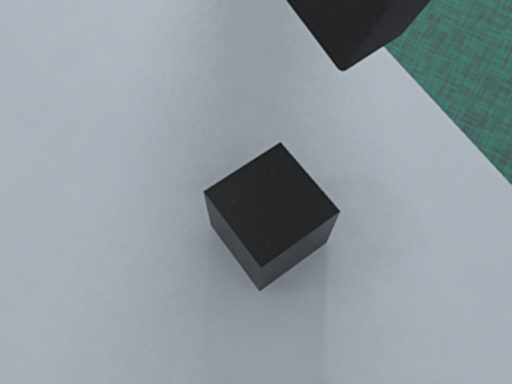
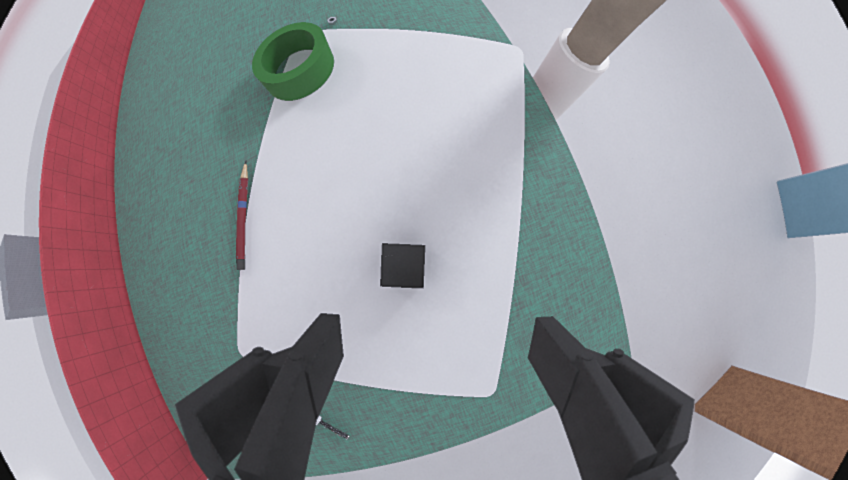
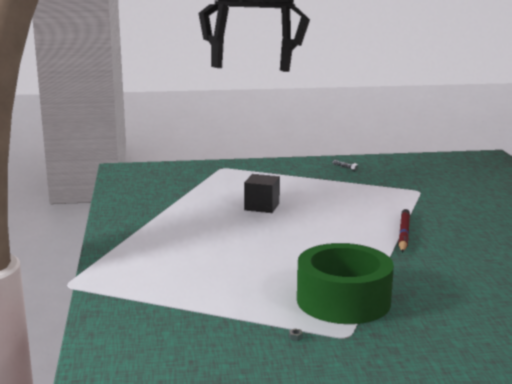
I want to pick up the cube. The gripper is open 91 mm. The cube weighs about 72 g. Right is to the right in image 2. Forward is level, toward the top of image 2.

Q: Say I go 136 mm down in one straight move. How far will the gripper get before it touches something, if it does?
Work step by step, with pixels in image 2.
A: Path of the gripper's tip: [438, 341] to [429, 299]
Height above the table: 197 mm to 61 mm
Nothing is in the way.
Answer: All the way
